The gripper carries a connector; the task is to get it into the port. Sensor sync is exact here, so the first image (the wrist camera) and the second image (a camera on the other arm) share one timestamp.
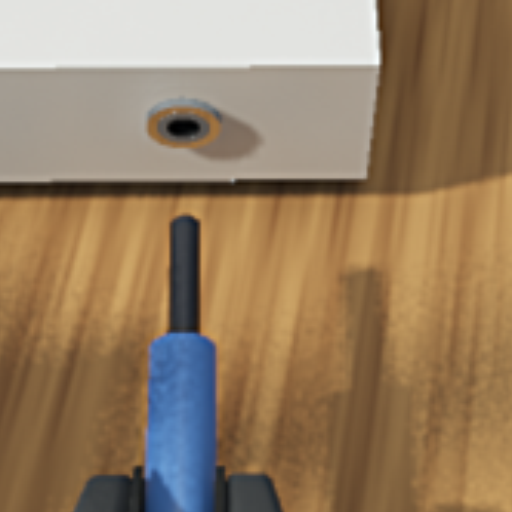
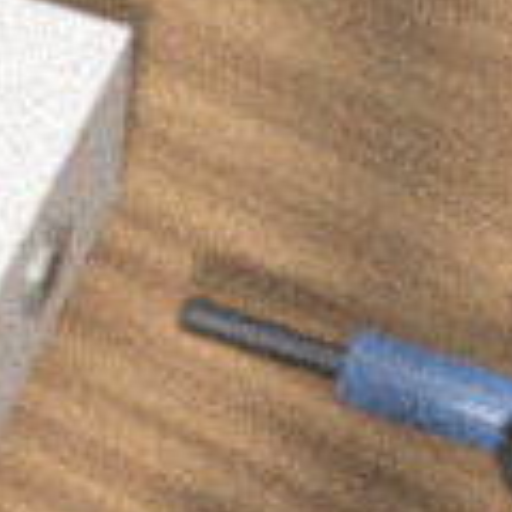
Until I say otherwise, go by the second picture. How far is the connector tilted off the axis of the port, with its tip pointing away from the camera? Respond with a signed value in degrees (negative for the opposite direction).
0
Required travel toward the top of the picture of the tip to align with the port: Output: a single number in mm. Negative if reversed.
-0.4
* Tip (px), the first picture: (185,220)
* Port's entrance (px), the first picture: (183,127)
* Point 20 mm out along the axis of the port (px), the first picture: (180,258)
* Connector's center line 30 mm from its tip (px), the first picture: (181,442)
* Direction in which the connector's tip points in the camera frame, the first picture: [-0.01, -0.81, 0.59]
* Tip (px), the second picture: (182,312)
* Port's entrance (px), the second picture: (51,273)
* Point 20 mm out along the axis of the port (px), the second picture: (231,332)
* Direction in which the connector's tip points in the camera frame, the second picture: [-0.92, -0.30, 0.25]
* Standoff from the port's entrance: 14.4 mm
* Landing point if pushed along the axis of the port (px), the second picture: (53,270)
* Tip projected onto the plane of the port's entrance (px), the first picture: (187,127)
